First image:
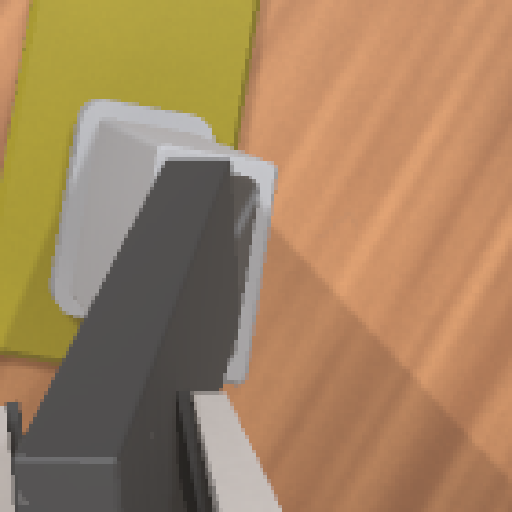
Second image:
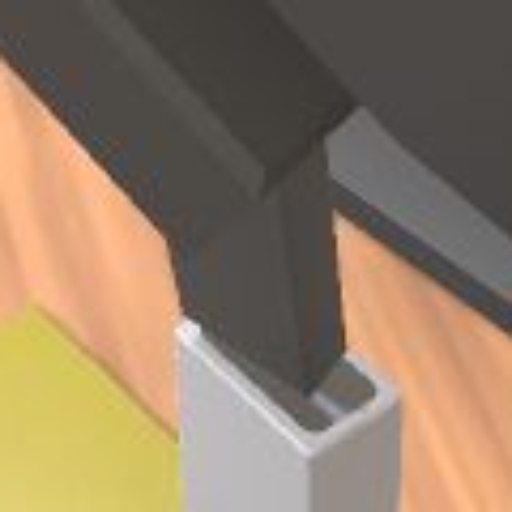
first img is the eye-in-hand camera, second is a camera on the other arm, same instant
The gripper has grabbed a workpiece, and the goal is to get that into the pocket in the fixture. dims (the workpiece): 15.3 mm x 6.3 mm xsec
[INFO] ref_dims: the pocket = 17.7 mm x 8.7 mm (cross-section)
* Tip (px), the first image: (202, 239)
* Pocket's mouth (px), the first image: (202, 264)
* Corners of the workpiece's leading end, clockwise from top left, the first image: (164, 158), (231, 157), (240, 320), (174, 320)
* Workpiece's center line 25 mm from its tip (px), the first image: (171, 322)
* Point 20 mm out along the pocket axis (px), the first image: (244, 295)
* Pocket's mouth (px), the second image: (287, 360)
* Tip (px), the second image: (264, 332)
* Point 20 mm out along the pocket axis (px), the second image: (286, 204)
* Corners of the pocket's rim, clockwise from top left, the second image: (194, 329), (264, 287), (384, 392), (313, 438)
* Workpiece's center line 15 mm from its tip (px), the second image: (251, 257)
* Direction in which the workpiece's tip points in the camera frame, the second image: [0.06, 0.58, 0.81]
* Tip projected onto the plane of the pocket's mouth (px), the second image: (264, 349)
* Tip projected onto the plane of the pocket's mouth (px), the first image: (198, 236)
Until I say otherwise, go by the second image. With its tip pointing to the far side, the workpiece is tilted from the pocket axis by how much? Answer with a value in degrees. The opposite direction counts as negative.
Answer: 18
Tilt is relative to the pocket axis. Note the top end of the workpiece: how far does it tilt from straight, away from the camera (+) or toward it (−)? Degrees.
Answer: -18°
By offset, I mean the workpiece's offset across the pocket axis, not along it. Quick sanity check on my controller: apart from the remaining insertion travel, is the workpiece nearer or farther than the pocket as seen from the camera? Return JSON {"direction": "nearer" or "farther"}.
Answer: {"direction": "farther"}
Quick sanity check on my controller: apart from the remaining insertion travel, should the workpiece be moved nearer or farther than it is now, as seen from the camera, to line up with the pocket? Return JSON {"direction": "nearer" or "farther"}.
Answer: {"direction": "nearer"}
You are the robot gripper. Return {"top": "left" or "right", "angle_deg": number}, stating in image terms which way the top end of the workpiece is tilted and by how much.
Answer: {"top": "left", "angle_deg": 4}
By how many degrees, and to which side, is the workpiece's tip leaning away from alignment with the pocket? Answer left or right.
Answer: 4 degrees, right
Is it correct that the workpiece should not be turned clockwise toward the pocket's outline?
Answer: No
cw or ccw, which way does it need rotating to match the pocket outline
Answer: cw
